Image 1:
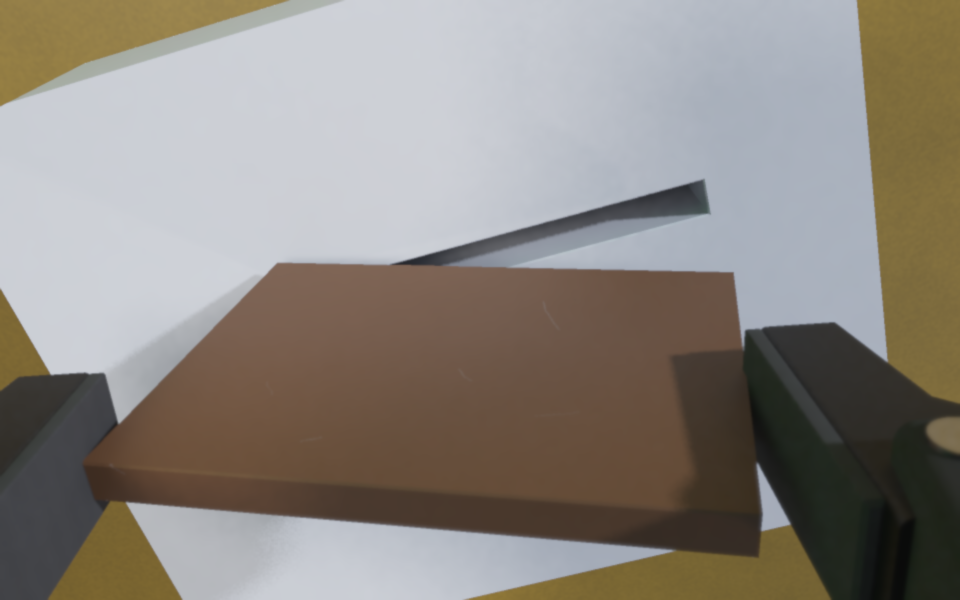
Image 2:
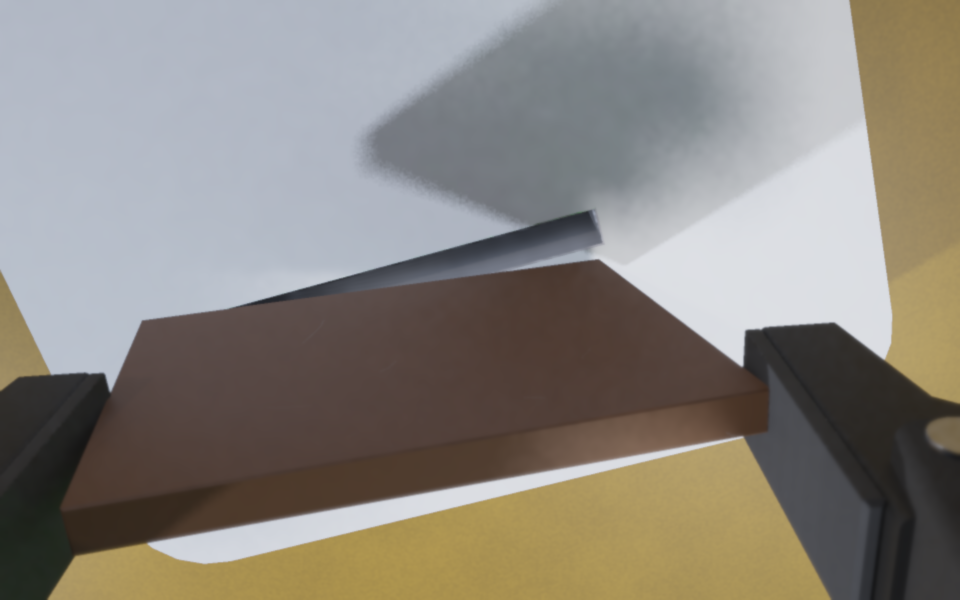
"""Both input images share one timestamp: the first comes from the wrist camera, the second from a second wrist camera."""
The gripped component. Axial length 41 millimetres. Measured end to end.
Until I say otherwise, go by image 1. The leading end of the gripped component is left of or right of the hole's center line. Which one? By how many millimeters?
0 mm

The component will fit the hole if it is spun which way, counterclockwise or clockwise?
counterclockwise

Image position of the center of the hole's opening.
(491, 255)

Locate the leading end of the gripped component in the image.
(494, 281)

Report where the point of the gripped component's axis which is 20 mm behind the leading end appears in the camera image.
(456, 368)

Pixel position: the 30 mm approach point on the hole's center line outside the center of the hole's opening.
(503, 377)

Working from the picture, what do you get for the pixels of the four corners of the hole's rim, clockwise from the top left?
(281, 294), (703, 180), (709, 214), (294, 324)

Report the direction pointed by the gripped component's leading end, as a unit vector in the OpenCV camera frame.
[0.20, -0.45, 0.87]

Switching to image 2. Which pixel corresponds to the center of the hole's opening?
(389, 282)

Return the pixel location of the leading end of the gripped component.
(382, 303)

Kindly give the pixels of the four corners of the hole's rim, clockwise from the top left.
(184, 320), (594, 209), (602, 243), (197, 351)

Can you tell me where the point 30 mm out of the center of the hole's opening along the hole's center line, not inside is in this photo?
(356, 379)

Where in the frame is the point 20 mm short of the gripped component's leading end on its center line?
(406, 365)

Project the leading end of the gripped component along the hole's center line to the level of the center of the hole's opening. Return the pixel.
(390, 282)

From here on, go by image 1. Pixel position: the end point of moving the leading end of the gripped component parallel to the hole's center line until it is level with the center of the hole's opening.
(491, 255)

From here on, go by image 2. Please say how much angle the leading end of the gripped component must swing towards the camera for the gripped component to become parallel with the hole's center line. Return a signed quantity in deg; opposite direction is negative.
6
